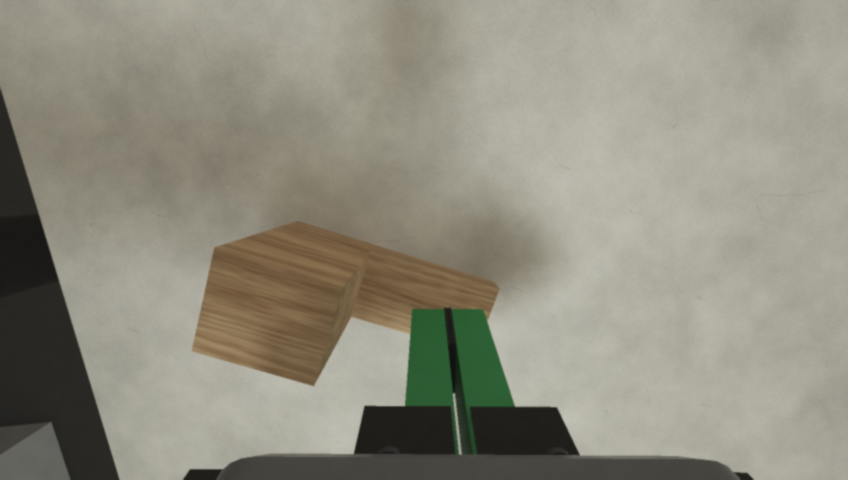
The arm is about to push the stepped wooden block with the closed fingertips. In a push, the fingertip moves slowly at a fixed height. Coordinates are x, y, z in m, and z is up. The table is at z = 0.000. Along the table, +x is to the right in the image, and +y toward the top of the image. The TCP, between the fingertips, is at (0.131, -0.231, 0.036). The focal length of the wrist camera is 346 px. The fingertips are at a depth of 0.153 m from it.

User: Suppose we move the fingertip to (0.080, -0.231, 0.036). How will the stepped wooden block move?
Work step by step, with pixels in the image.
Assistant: The push goes from (446, 329) to (331, 328).
In the image, it goes mostly left.
The center of mass is at (333, 289). Projected to the push's height, it's at (330, 293).
The push's line passes below the center of mass.
Pushing left, below the center of mass, turns it clockwise.
Answer: It slides, and turns clockwise by about 10° (seen from above).
